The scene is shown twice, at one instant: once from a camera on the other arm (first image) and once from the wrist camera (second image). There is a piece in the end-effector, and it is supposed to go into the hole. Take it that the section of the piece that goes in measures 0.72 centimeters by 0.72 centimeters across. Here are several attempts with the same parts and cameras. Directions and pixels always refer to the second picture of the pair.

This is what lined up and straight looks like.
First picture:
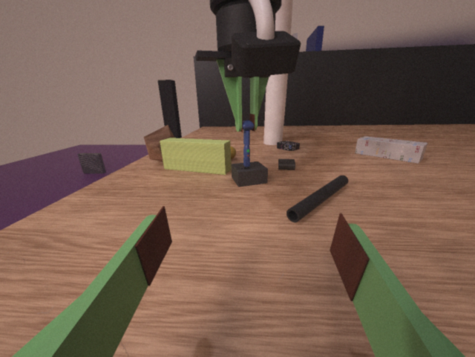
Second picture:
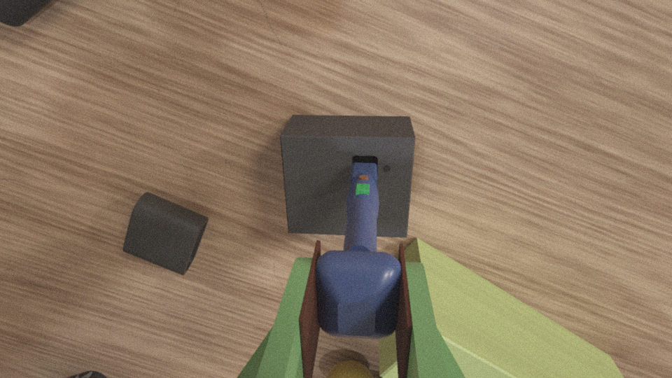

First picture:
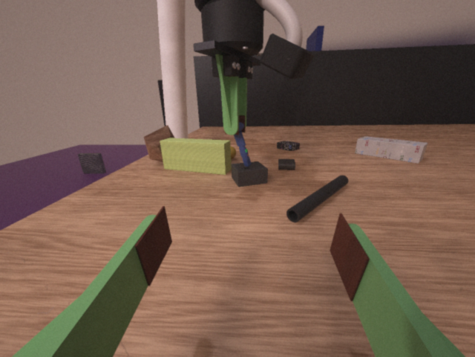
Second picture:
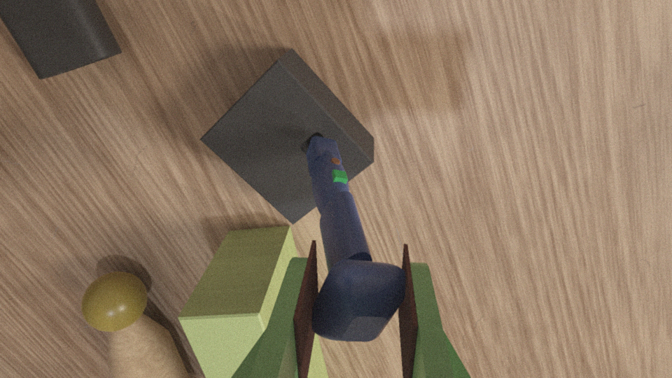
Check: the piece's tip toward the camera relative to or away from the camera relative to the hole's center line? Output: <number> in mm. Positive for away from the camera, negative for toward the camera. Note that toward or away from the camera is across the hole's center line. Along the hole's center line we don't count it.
-3

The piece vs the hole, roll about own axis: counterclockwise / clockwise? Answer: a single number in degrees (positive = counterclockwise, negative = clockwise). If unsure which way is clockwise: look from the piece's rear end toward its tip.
29
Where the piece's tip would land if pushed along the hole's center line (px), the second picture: (322, 139)

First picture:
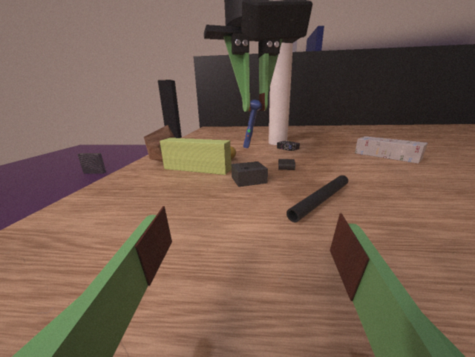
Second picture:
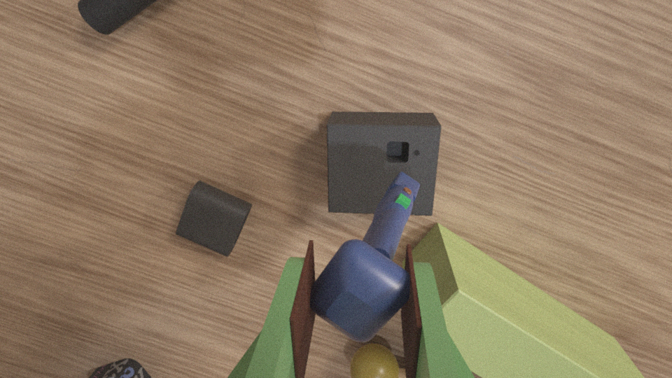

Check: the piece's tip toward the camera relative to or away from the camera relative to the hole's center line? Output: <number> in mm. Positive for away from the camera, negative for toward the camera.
1

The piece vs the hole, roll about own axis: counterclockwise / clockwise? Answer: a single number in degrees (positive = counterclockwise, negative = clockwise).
-30
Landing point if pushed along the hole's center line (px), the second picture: (399, 155)

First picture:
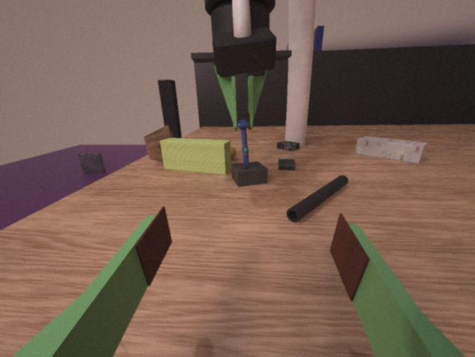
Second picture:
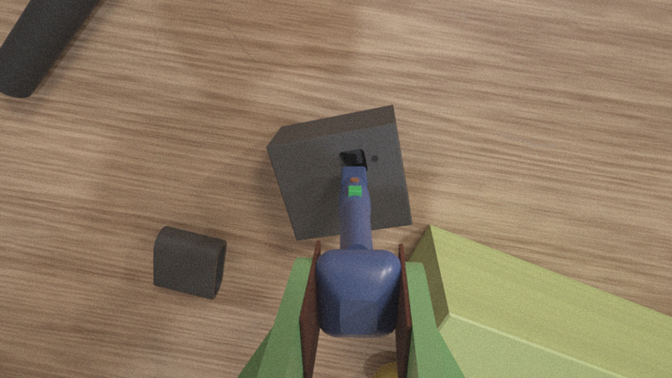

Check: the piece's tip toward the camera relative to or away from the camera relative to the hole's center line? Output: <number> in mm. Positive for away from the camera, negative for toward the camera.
2

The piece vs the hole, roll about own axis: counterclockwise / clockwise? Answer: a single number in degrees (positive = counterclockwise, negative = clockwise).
-12
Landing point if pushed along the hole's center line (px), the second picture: (354, 169)
